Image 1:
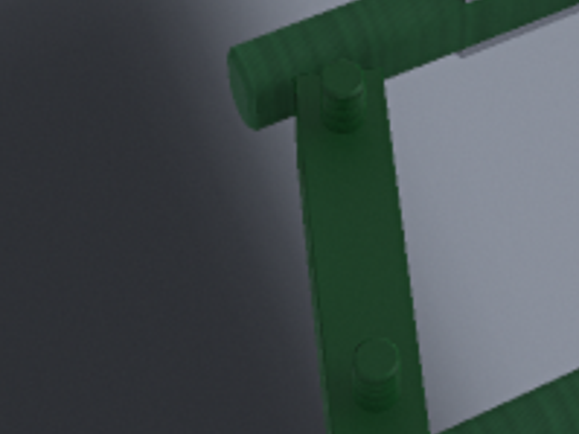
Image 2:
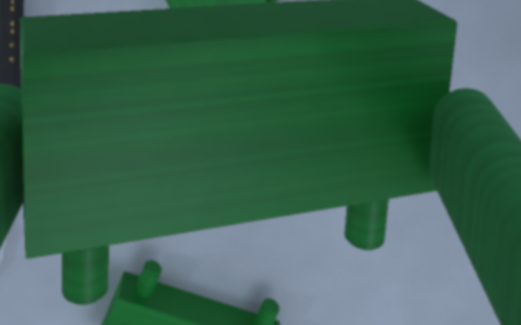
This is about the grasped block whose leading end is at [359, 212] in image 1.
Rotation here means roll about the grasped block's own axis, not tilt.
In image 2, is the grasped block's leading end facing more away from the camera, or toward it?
away
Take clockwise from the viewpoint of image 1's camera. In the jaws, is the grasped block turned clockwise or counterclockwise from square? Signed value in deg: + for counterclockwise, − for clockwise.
-18
